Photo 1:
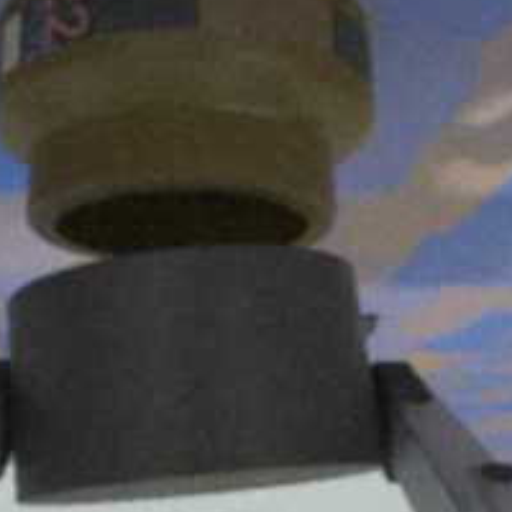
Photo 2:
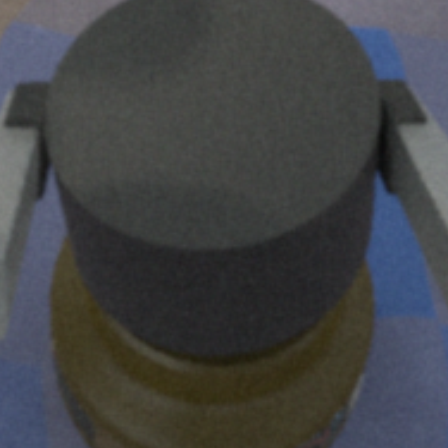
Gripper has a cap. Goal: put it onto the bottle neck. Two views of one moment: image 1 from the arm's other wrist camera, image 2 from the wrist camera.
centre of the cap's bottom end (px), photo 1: (180, 291)
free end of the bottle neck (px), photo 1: (181, 229)
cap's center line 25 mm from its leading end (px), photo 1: (197, 460)
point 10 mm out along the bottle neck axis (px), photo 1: (181, 292)
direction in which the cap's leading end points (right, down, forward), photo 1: [-0.09, -0.94, 0.34]
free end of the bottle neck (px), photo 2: (217, 235)
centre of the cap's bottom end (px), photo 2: (220, 203)
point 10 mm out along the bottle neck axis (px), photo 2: (220, 202)
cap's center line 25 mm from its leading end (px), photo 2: (213, 109)
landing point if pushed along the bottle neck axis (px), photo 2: (218, 236)
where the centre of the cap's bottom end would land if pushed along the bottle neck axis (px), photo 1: (180, 229)
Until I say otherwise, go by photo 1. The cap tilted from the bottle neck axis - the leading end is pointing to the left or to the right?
left
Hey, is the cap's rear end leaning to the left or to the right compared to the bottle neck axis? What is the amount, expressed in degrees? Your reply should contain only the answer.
right, 6°
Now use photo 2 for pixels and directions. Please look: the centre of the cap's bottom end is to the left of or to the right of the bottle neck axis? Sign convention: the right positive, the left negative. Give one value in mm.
0.1
